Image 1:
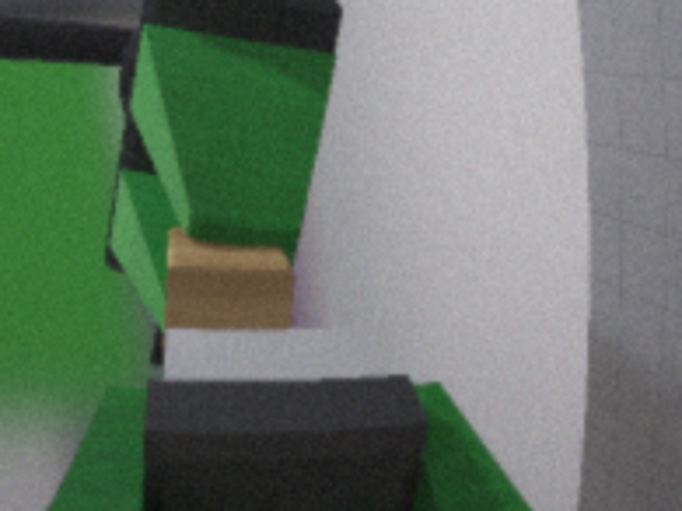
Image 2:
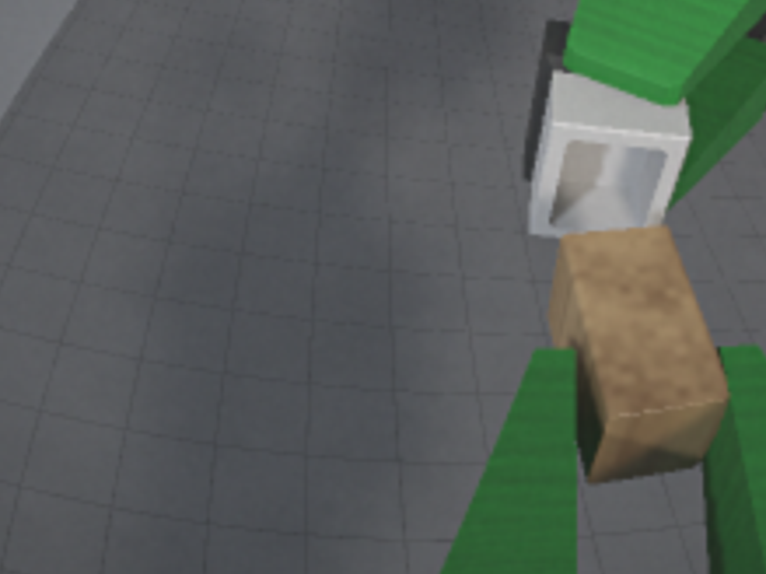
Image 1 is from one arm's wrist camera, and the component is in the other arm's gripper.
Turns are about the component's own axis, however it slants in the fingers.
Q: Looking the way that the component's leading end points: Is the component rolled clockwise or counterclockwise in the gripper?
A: Clockwise
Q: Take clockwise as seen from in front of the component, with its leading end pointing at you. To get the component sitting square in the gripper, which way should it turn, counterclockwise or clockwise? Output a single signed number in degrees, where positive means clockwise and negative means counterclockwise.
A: 6
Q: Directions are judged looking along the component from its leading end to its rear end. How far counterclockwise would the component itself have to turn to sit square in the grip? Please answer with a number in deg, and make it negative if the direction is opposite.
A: -6
